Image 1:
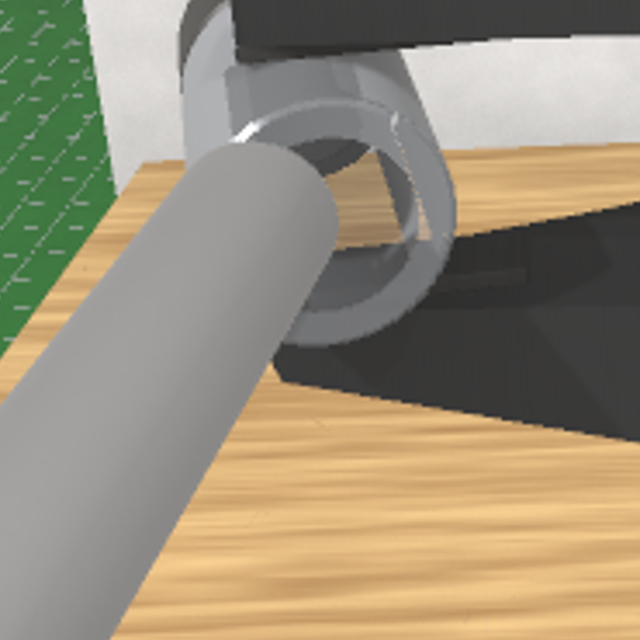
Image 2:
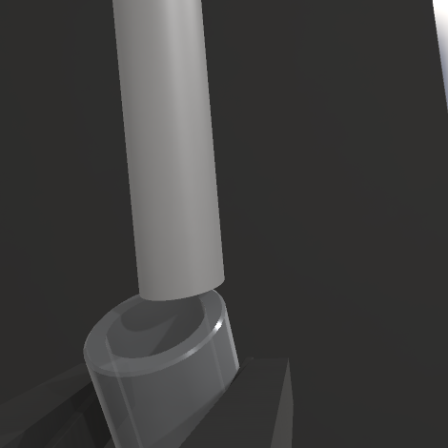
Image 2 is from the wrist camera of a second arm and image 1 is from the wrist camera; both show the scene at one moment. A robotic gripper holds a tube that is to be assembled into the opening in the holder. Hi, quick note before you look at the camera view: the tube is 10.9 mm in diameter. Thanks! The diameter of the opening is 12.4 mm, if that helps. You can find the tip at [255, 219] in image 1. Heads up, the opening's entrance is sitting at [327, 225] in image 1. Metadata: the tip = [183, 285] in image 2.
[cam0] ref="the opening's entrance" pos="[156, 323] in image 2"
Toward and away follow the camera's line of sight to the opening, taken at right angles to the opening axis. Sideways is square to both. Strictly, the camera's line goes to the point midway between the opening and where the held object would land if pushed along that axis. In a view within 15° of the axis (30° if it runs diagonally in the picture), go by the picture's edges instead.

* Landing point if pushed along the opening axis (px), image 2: [186, 300]

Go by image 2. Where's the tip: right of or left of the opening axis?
Right

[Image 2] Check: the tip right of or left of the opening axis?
Right
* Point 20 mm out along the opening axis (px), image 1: [355, 347]

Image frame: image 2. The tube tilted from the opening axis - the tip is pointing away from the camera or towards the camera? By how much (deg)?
Towards, 17.0°

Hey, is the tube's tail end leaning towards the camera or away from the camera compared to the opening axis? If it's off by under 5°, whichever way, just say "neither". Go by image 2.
Away
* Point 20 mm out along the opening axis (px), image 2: [120, 195]

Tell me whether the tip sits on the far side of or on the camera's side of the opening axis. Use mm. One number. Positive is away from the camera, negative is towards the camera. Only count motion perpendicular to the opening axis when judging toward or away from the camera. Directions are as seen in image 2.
2.7
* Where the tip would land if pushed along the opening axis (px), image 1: [253, 206]

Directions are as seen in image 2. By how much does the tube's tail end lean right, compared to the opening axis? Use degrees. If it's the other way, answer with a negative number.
8.7

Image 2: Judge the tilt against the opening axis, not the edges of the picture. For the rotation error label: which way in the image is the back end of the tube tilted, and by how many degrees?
Right, 8.7°
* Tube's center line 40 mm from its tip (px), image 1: [18, 568]
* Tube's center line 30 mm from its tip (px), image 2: [164, 73]

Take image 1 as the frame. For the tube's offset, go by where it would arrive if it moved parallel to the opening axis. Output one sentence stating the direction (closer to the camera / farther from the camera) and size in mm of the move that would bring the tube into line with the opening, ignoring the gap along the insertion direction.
Move it 2.5 mm farther from the camera.

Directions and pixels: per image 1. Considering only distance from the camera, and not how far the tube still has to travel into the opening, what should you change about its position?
Move it farther from the camera
